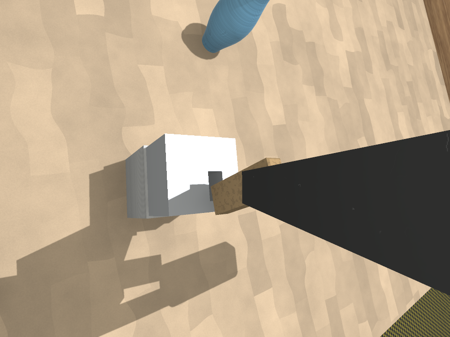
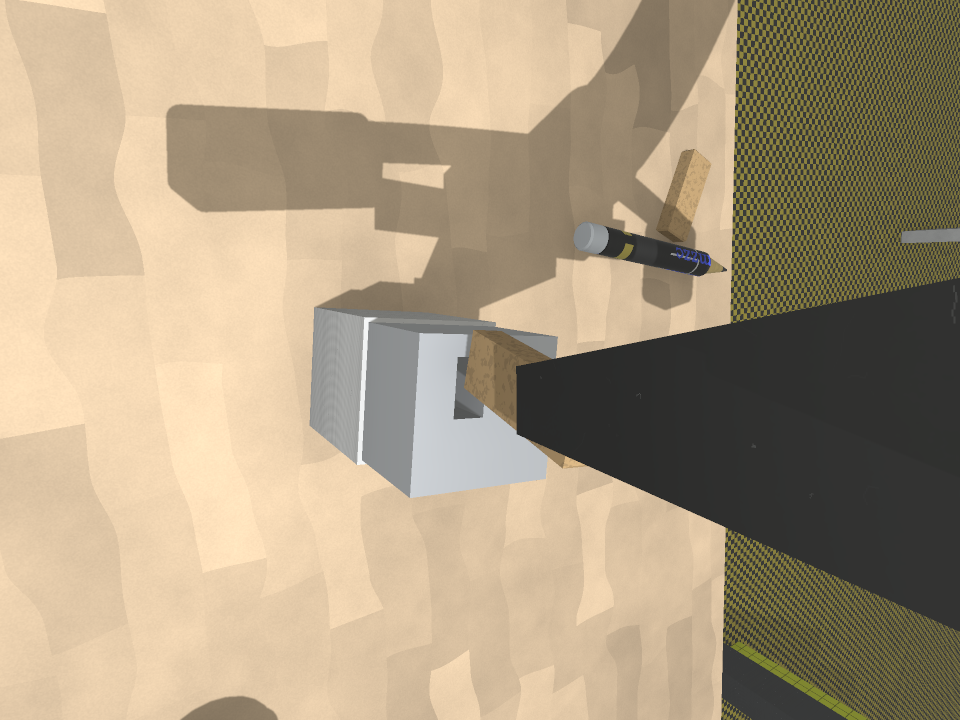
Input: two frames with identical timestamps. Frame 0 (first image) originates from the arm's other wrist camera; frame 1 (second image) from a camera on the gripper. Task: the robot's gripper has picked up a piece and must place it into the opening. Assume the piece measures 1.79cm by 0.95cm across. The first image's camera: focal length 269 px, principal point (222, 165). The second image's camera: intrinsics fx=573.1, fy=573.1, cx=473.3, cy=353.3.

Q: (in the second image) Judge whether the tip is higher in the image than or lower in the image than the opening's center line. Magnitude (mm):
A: 9 mm higher

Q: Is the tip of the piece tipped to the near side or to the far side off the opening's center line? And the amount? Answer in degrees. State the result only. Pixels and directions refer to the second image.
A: 1.0 degrees to the far side

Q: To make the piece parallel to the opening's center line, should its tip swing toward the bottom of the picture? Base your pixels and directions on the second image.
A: yes

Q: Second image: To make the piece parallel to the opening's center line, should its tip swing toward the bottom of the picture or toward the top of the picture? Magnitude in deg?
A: 11.0 degrees down

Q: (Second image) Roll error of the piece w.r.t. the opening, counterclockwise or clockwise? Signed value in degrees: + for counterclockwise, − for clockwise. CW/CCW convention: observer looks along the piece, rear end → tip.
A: 0.0
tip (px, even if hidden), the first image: (218, 200)
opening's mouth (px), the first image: (216, 185)
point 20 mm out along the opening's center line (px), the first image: (233, 182)
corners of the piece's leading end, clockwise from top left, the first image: (211, 188), (221, 187), (225, 212), (215, 213)
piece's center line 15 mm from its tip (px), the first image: (232, 194)
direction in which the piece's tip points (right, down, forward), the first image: [-0.55, 0.33, 0.77]
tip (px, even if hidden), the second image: (481, 358)
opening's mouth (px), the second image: (470, 387)
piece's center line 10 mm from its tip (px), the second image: (497, 369)
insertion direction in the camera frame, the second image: [-0.52, -0.13, 0.84]
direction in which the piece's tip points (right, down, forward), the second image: [-0.45, -0.30, 0.84]
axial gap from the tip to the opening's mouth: 3 mm
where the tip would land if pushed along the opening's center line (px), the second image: (475, 357)
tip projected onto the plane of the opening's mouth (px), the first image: (215, 200)
